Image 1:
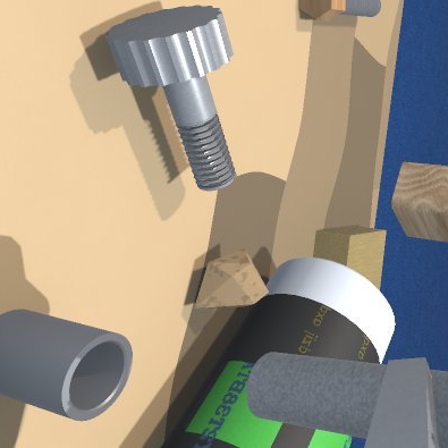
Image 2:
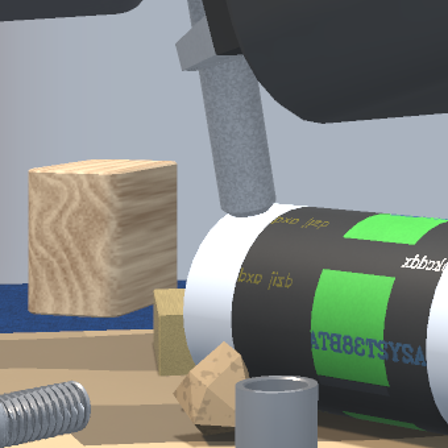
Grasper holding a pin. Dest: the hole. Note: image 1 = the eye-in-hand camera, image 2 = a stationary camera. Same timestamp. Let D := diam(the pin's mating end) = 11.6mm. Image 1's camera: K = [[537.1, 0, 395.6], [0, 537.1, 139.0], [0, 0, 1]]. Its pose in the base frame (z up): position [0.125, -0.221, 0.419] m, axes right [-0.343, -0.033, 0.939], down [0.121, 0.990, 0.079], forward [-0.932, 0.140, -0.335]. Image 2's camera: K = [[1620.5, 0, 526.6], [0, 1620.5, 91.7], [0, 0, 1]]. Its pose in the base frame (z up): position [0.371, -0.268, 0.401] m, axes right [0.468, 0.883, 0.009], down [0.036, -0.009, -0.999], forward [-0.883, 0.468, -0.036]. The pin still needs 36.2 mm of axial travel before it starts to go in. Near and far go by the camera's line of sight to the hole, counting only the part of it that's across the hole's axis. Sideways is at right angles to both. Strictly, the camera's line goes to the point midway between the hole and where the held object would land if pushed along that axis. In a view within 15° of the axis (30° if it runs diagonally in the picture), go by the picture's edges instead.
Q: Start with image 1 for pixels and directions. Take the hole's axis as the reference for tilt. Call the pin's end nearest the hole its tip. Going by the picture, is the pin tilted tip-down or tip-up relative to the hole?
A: tip-down

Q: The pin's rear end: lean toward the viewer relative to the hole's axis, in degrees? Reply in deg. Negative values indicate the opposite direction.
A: 14

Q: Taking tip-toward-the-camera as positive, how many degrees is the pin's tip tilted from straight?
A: -14 degrees

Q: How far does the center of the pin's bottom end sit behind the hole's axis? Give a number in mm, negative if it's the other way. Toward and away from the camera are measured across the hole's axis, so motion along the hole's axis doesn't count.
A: 1.2

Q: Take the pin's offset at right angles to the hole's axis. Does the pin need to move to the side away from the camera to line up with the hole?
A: No
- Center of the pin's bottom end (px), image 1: (262,383)
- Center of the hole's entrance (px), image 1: (99,375)
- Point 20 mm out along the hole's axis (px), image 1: (176,398)
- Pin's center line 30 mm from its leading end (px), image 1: (397,404)
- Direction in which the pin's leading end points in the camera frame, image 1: [-0.87, 0.11, 0.49]
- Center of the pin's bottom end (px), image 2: (249,210)
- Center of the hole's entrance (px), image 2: (276,384)
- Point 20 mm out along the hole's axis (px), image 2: (277,289)
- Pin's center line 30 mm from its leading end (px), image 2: (228,73)
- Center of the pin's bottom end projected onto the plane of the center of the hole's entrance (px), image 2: (249,381)
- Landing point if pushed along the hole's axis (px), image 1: (118,344)

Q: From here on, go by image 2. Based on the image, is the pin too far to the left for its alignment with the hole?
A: Yes

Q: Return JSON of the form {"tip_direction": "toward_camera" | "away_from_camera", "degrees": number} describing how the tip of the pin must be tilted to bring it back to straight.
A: {"tip_direction": "toward_camera", "degrees": 12}

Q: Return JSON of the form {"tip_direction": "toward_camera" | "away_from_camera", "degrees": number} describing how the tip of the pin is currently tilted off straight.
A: {"tip_direction": "away_from_camera", "degrees": 12}
